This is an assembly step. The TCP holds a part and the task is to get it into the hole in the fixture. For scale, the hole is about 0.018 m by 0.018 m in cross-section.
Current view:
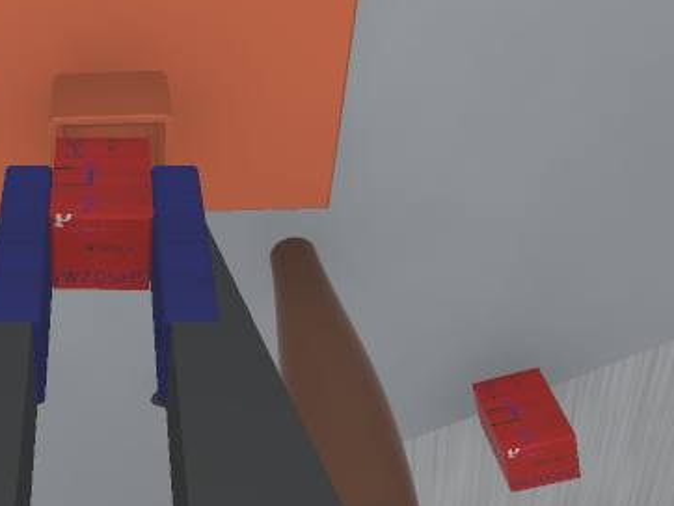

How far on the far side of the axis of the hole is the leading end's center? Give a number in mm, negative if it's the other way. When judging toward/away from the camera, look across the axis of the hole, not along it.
-2.3
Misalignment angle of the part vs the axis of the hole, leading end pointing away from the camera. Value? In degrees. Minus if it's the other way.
-3
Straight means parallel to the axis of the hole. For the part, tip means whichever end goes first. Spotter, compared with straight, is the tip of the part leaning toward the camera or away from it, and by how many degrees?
Toward the camera, 3°
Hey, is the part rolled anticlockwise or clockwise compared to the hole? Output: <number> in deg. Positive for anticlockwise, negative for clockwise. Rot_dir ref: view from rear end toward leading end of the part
-2
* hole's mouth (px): (111, 169)
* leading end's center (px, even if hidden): (102, 173)
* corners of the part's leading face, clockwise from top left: (59, 138), (145, 138), (143, 206), (62, 205)
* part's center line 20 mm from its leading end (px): (101, 240)
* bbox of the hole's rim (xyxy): [63, 128, 157, 208]
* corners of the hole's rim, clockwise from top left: (63, 131), (157, 128), (157, 205), (69, 208)
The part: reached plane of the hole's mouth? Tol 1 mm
no
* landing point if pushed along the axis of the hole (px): (102, 159)
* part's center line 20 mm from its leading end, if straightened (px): (102, 236)
